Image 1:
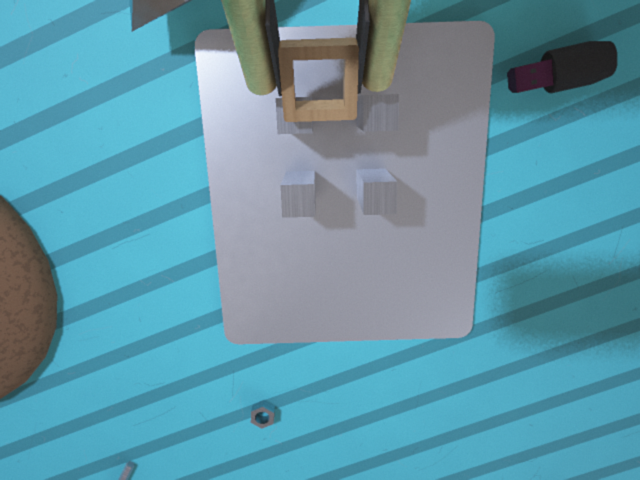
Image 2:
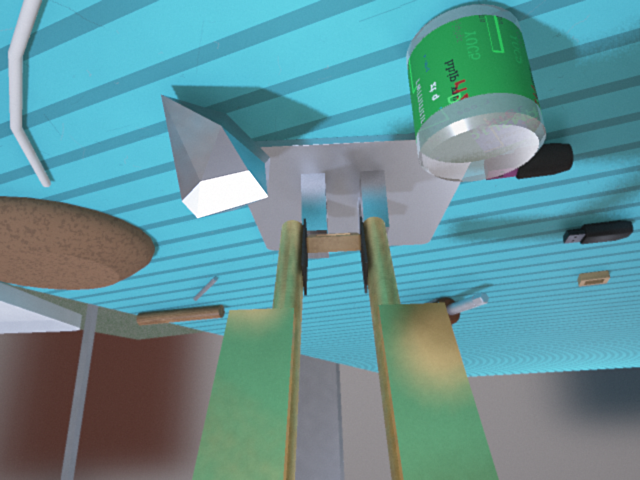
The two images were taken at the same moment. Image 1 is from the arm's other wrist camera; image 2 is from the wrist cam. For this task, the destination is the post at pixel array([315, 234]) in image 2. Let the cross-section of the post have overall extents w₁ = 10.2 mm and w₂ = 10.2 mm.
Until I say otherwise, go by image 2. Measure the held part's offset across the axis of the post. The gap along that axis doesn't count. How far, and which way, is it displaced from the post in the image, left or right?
7 mm right
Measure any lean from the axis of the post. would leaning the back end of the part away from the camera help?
no
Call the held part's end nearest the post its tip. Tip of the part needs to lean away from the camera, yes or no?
Yes
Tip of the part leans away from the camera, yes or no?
No
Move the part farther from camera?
Yes
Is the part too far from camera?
No
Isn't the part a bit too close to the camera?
Yes
